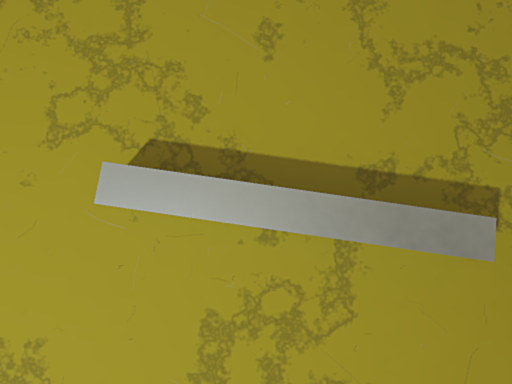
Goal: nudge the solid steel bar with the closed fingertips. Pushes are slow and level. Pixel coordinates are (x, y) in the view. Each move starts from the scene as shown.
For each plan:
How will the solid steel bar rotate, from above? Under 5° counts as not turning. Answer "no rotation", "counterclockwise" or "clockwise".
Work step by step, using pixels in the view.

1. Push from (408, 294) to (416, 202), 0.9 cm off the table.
Center of mass: (291, 211)
Looking along the push, its line passes 8.0 cm right of the center of mass.
Pushing on the right turns it counterclockwise.
Answer: counterclockwise

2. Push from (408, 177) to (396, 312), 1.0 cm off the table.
Center of mass: (291, 211)
Looking along the push, its line passes 7.2 cm left of the center of mass.
Pushing on the left turns it clockwise.
Answer: clockwise
